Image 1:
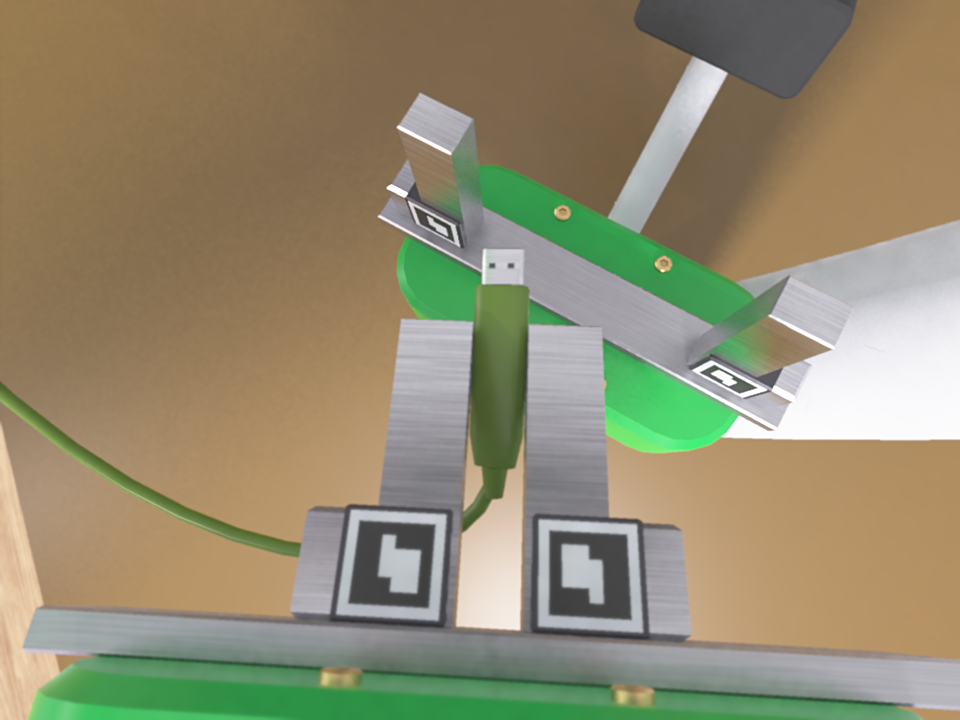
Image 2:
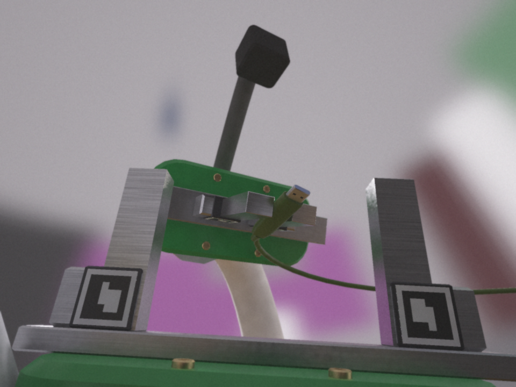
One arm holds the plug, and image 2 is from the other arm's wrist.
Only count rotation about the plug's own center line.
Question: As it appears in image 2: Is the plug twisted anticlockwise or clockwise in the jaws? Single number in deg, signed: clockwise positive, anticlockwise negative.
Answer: 15
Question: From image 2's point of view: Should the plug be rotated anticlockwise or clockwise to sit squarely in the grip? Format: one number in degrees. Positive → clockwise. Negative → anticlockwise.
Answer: -15
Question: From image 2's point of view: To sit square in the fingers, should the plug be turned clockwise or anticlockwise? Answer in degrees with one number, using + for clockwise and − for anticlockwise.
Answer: -15
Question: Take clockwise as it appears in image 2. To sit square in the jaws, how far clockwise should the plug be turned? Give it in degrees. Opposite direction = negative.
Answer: -15
